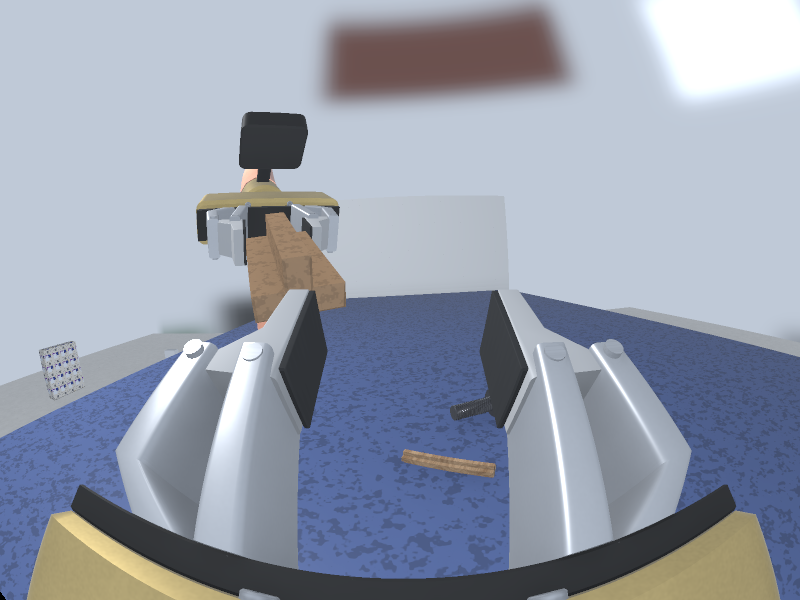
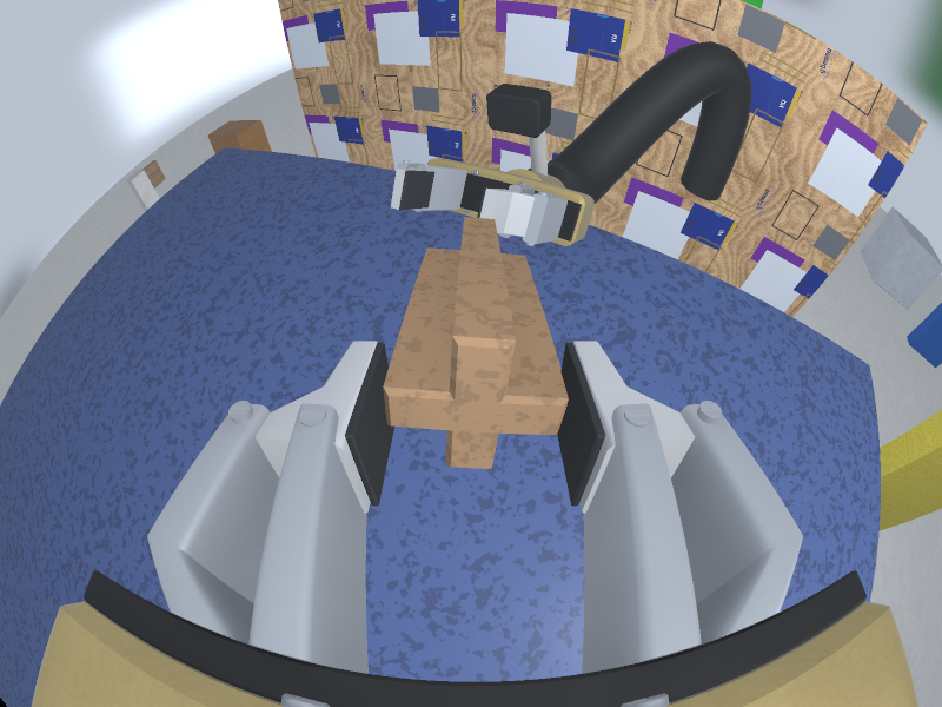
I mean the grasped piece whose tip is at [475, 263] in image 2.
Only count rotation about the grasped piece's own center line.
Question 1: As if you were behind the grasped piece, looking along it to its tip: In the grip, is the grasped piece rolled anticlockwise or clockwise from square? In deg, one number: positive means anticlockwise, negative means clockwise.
-5

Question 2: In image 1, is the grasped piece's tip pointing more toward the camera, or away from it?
Toward

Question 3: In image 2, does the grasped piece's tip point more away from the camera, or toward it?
Away
